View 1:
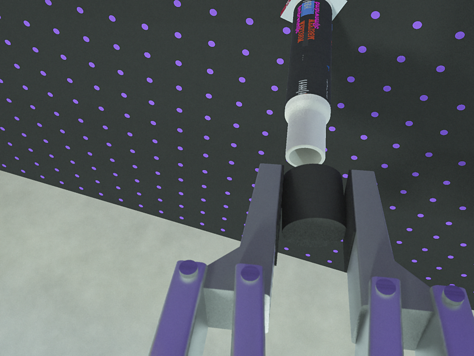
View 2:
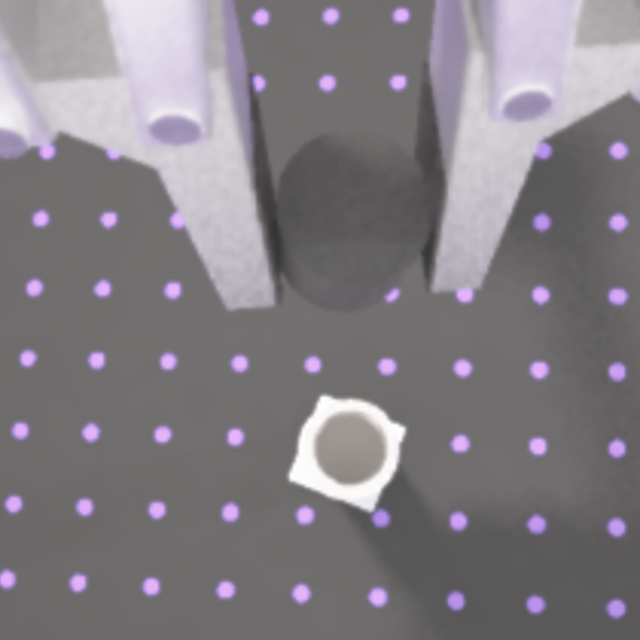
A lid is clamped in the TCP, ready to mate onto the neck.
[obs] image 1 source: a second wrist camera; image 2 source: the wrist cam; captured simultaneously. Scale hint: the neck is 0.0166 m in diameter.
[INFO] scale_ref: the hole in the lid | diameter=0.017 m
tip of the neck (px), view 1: (305, 157)
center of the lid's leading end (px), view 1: (311, 180)
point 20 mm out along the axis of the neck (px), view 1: (303, 198)
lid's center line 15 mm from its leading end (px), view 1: (313, 220)
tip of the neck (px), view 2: (350, 447)
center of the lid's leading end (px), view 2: (343, 245)
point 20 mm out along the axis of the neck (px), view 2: (351, 445)
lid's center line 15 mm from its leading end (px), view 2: (352, 216)
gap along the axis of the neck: 30.5 mm
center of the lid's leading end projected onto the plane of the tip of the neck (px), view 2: (343, 287)
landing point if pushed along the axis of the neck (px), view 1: (314, 111)

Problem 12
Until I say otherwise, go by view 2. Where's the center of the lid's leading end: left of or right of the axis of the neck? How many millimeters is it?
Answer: left, 1.4 mm

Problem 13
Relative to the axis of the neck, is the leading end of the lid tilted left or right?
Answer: left

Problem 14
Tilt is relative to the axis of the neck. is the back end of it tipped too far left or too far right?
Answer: right

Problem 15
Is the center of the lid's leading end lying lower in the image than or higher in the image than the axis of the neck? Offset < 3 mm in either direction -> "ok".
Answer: higher

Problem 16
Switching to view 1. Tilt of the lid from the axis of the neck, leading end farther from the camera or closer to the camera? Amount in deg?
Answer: closer, 0.5°

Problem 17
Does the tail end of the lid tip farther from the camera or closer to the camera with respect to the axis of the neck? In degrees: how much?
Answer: farther, 0.5°
